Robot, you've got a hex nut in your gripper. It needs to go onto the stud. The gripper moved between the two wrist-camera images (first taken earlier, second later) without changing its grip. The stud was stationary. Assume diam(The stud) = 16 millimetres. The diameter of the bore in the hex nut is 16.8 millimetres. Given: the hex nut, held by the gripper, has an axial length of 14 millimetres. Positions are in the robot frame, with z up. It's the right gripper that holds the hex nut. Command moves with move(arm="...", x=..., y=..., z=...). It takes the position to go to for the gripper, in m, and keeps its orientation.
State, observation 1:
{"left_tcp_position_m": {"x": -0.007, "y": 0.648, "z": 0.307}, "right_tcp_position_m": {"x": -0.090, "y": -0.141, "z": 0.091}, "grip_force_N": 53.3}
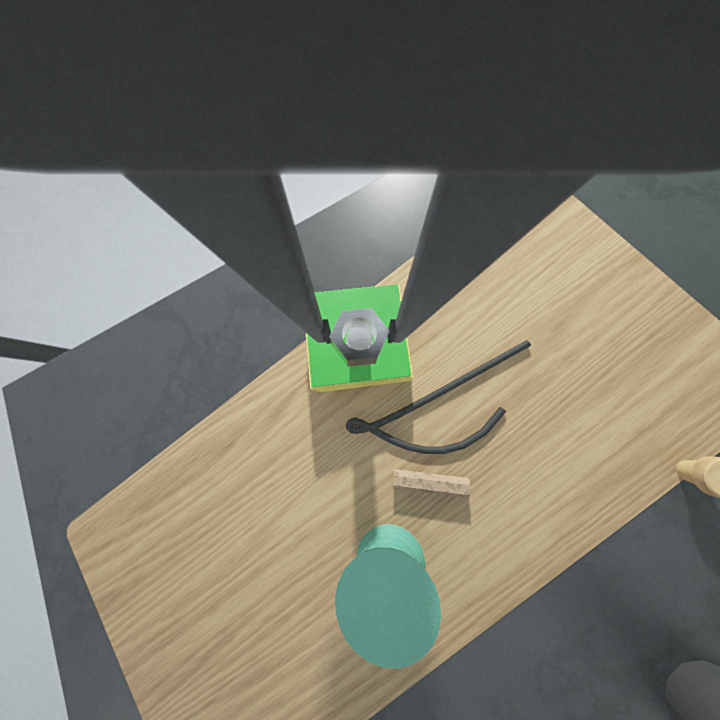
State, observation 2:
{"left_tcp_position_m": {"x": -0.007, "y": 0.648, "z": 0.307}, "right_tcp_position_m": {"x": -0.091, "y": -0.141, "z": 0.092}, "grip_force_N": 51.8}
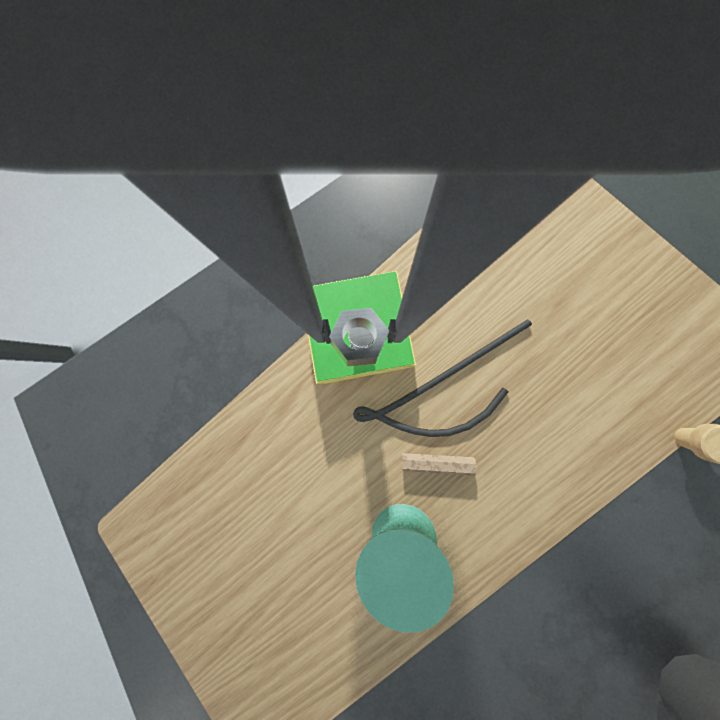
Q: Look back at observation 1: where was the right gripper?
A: {"x": -0.090, "y": -0.141, "z": 0.091}
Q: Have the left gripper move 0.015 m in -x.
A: move(arm="left", x=-0.022, y=0.648, z=0.307)
